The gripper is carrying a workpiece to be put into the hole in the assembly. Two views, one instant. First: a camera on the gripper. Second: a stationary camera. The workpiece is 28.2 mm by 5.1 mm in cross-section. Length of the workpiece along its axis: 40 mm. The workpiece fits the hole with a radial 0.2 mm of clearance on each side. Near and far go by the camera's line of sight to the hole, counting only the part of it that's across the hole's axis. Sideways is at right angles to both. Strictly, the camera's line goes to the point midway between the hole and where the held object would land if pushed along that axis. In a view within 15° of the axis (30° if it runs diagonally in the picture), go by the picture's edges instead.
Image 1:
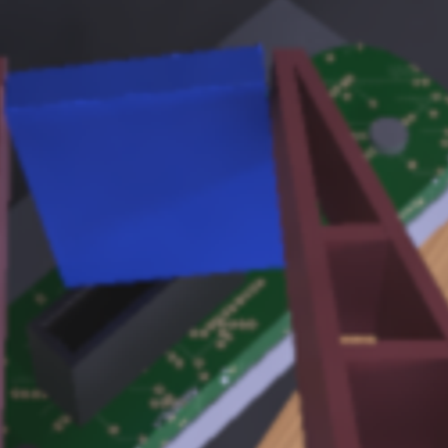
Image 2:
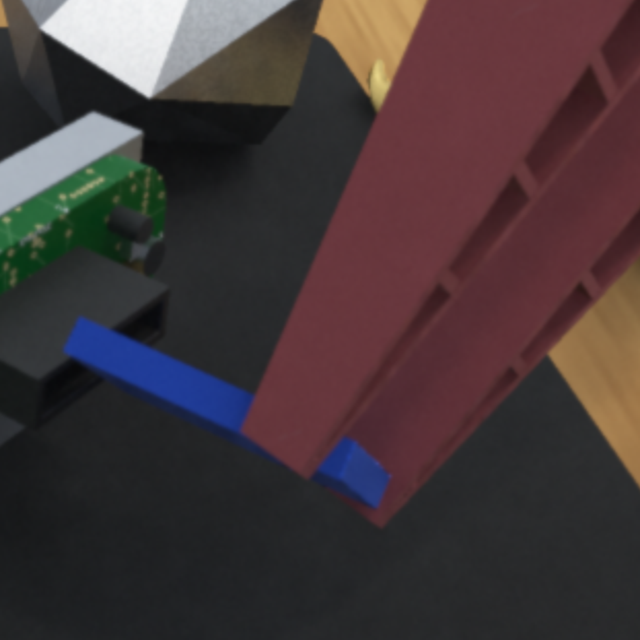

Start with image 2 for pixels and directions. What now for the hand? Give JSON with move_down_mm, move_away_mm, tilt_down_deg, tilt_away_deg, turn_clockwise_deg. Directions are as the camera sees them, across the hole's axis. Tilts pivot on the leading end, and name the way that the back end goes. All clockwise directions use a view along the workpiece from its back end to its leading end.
{"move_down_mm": 0.0, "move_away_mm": 4.5, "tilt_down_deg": 1, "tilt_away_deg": -6, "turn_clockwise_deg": -42}
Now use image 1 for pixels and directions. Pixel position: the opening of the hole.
[139, 270]
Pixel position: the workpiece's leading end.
[174, 259]
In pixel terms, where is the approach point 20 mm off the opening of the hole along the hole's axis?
[135, 182]
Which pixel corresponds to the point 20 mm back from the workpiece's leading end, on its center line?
[155, 176]
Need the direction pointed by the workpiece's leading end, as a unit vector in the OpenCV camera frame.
[0.15, 0.54, 0.83]
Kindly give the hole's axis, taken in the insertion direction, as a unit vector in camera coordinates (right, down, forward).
[0.05, 0.57, 0.82]
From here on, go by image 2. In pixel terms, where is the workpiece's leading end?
[101, 355]
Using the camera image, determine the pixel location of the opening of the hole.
[105, 356]
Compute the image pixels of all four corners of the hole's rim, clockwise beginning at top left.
[45, 384], [163, 300], [159, 331], [42, 416]
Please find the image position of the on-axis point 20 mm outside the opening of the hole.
[223, 415]
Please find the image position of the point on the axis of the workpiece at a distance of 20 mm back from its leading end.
[229, 414]
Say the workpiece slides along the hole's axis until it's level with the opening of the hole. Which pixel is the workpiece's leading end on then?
[91, 350]
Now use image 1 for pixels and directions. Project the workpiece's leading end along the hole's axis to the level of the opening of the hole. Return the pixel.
[174, 266]
